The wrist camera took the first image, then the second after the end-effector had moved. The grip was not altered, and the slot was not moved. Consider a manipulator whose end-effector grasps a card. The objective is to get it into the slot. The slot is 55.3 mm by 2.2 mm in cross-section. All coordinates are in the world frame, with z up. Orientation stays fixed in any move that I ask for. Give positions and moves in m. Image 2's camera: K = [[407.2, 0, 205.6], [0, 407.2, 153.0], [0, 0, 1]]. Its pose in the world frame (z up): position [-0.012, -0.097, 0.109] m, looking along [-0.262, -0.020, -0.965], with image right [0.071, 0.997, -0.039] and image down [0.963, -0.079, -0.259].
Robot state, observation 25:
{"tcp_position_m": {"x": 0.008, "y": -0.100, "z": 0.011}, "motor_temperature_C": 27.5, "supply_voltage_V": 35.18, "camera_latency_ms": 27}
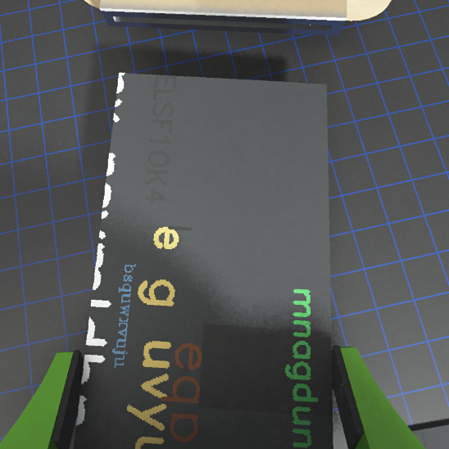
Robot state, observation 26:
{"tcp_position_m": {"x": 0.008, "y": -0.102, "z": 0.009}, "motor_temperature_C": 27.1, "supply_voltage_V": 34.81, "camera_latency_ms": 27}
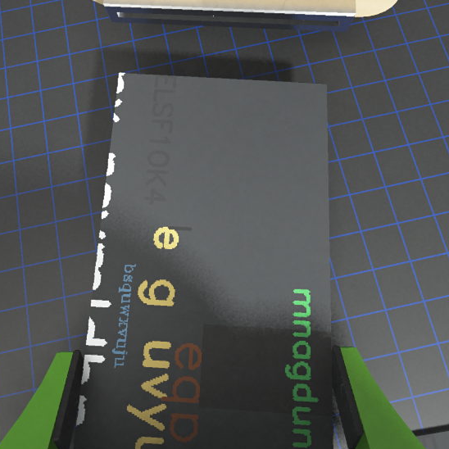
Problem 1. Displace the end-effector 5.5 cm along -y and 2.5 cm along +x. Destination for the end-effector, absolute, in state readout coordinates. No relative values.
{"x": 0.033, "y": -0.157, "z": 0.009}

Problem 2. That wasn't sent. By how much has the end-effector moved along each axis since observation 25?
{"x": 0.000, "y": -0.002, "z": -0.002}

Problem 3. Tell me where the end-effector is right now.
{"x": 0.008, "y": -0.102, "z": 0.009}
